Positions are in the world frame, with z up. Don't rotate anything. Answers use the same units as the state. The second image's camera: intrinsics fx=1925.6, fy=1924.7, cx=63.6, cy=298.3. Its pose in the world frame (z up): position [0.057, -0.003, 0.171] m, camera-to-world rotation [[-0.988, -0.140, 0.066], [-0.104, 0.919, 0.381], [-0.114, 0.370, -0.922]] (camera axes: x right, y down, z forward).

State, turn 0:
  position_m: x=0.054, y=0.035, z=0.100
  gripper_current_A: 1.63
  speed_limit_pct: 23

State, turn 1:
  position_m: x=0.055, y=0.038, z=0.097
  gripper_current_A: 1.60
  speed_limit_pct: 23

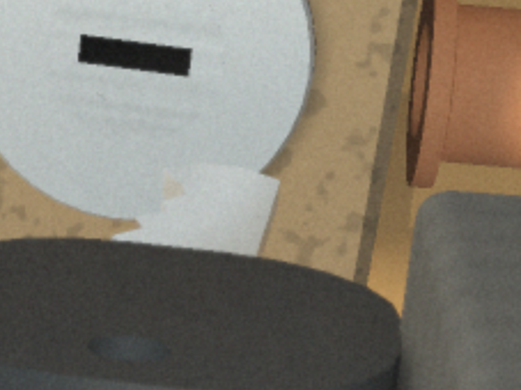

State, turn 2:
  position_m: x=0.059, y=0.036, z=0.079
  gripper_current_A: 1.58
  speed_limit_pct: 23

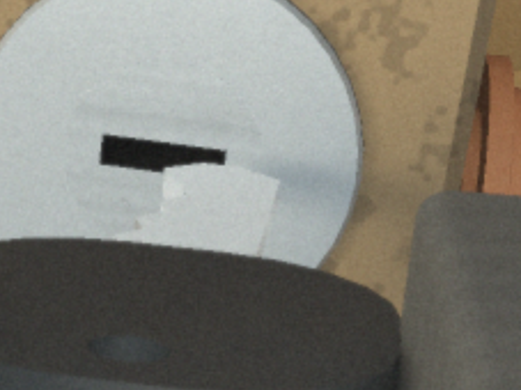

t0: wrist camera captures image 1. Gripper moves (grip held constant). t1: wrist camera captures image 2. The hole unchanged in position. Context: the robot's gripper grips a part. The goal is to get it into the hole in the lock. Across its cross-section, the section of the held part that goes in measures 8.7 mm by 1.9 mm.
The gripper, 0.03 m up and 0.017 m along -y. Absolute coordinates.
x=0.059, y=0.019, z=0.109
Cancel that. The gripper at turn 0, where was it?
x=0.054, y=0.035, z=0.100
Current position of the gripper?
x=0.059, y=0.036, z=0.079
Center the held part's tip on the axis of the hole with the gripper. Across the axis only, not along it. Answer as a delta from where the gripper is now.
x=0.004, y=0.001, z=0.000
